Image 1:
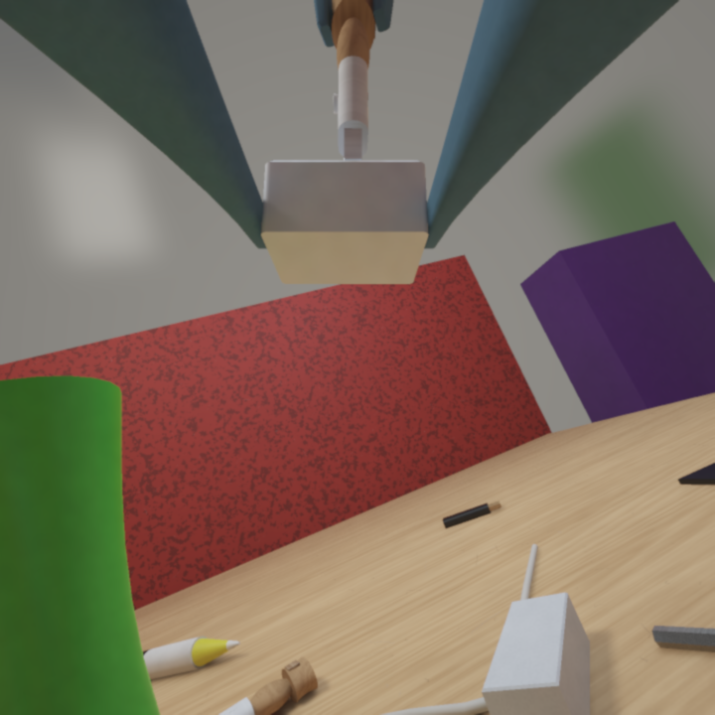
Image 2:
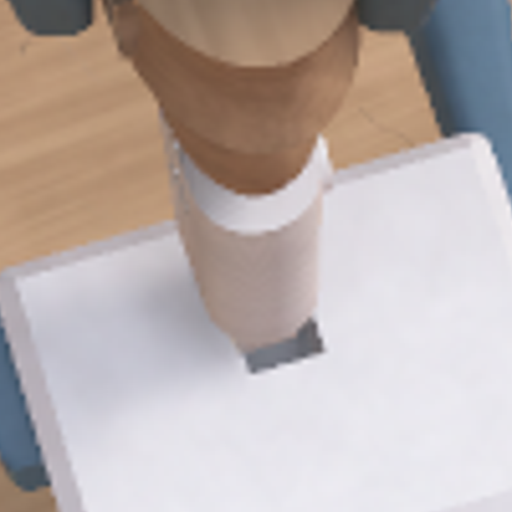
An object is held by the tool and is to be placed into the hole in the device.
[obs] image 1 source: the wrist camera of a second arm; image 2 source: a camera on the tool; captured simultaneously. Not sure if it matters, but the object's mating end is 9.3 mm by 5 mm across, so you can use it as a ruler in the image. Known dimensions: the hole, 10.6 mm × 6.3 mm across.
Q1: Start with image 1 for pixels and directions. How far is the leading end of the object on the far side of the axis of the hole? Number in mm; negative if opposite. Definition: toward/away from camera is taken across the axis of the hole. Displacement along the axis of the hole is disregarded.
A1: -0.1
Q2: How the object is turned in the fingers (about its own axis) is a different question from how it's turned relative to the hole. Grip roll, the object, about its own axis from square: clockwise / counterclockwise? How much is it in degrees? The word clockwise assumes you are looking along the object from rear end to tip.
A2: Counterclockwise, 18 degrees
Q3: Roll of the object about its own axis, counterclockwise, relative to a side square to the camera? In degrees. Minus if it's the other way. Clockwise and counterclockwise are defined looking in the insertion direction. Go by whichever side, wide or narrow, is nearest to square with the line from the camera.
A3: 1
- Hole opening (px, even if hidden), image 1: (347, 179)
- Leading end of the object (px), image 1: (352, 169)
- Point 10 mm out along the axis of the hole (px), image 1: (347, 149)
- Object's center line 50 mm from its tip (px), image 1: (353, 31)
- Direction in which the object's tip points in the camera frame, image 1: [0.00, 0.97, -0.23]
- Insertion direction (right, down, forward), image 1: [0.00, 0.97, -0.23]
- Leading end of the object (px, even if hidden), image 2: (248, 293)
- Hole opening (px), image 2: (268, 302)
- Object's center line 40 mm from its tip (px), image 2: (234, 62)
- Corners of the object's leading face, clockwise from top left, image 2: (202, 251), (259, 233), (295, 335), (238, 354)
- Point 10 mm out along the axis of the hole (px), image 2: (266, 257)
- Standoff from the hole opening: 3.2 mm
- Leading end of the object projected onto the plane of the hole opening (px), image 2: (249, 307)
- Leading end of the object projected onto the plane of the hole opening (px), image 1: (352, 179)
